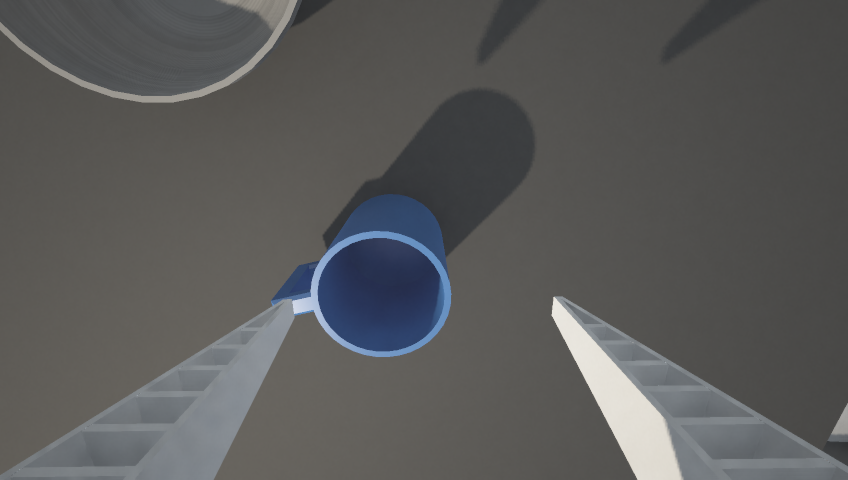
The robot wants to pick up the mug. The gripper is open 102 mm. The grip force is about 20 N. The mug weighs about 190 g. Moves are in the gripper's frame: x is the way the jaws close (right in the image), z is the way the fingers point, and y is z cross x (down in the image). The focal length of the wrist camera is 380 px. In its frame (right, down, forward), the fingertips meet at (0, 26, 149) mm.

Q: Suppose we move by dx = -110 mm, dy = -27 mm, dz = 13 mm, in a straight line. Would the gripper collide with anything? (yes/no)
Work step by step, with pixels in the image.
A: Path of the gripper's tip: (423, 307) to (148, 234)
Height above the table: 129 mm to 115 mm
Nothing is in the way.
Answer: no

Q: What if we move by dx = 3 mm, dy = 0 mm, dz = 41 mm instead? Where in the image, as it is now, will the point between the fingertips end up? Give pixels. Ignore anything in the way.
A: (429, 266)

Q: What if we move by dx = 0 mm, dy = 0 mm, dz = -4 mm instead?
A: (423, 312)
